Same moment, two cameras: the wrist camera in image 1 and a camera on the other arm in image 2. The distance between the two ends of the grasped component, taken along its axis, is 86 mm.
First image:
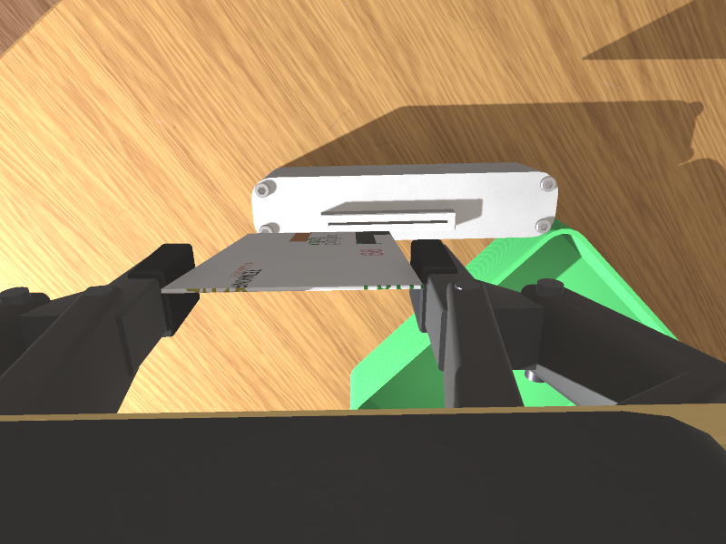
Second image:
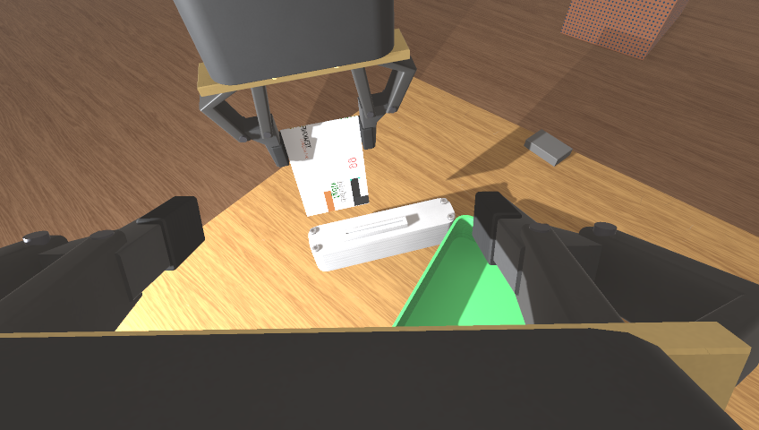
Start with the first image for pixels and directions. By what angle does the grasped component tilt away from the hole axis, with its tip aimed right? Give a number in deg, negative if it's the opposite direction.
0
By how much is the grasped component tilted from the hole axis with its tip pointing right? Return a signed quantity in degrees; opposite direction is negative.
0
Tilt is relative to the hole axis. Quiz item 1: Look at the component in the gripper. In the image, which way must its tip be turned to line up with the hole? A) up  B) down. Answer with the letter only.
A
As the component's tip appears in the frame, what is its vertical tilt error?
Tip tilted down
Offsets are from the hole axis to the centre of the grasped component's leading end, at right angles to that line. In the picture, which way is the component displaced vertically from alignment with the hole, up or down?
Up
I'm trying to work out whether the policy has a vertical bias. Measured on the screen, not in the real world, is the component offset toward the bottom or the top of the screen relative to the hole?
Top
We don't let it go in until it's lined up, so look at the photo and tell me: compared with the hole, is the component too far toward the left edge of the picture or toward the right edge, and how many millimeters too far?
Toward the left edge, 29.1 mm
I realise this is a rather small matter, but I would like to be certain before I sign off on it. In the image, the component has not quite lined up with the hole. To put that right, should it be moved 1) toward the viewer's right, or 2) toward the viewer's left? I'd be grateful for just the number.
1
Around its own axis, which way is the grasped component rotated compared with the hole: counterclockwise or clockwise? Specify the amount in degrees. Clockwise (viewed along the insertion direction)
0 degrees
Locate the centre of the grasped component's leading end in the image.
[319, 233]
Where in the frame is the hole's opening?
[388, 222]
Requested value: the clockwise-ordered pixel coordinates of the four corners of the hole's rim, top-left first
[330, 222], [445, 220], [445, 223], [330, 225]
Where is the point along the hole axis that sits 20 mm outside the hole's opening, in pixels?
[391, 234]
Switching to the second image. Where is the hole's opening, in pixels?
[374, 226]
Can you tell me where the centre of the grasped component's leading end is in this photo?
[338, 209]
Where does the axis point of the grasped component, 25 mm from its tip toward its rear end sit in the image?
[333, 188]
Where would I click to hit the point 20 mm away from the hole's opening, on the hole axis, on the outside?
[373, 214]
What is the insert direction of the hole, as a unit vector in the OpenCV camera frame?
[0.05, 0.58, 0.81]
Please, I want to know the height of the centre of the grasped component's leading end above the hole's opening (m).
0.0320
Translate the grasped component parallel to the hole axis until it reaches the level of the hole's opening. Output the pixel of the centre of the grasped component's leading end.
[343, 230]
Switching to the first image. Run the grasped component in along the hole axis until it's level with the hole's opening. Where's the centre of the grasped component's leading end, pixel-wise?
[323, 214]
